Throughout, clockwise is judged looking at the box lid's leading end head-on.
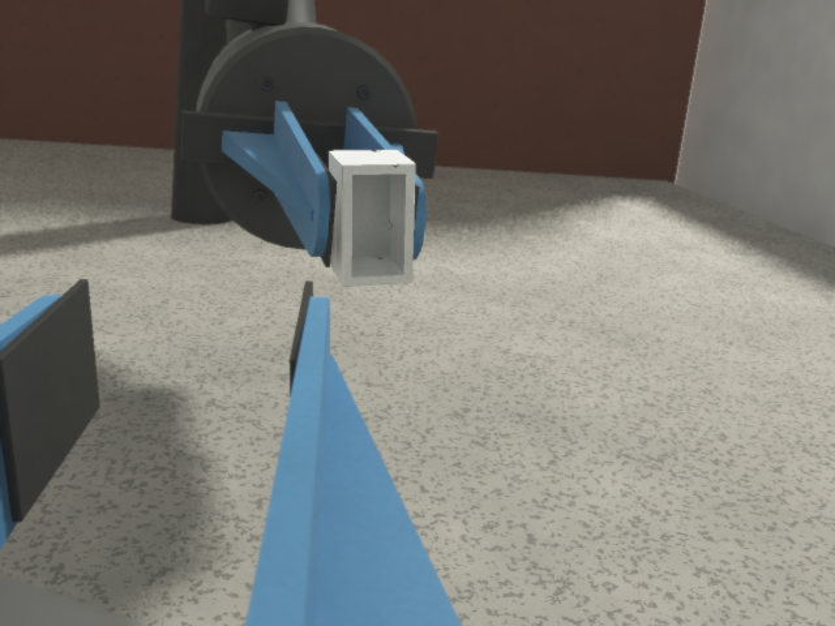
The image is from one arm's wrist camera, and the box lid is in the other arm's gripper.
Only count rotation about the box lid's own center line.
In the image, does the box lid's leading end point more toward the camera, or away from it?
Toward
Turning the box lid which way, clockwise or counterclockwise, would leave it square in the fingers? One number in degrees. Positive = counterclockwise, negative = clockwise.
-5.0
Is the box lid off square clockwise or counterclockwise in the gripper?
Counterclockwise
